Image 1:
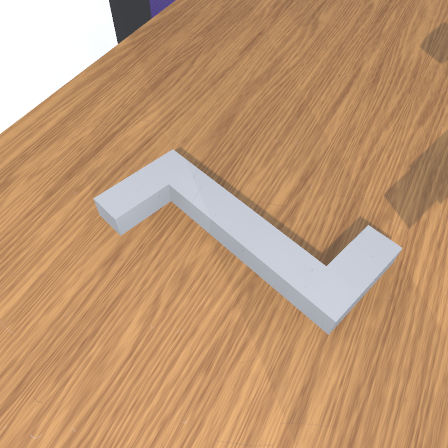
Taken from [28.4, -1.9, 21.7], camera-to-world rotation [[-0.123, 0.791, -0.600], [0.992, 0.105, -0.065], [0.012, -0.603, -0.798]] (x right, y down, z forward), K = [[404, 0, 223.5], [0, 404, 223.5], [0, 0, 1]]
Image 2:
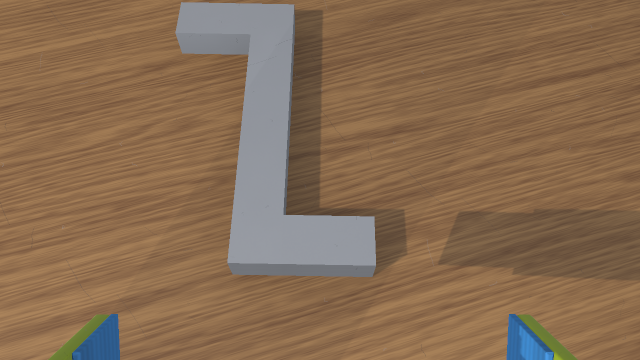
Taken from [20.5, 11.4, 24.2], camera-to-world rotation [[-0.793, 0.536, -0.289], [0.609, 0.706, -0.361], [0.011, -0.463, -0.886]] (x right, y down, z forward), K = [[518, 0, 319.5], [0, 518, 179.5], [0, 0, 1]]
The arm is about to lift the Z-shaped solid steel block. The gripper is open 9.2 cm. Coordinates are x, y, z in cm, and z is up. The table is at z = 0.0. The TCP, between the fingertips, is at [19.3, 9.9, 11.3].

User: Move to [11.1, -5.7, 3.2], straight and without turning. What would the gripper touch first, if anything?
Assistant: Nothing

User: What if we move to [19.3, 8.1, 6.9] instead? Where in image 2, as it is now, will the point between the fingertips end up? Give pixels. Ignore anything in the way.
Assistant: [281, 333]

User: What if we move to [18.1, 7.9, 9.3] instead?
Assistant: [305, 287]
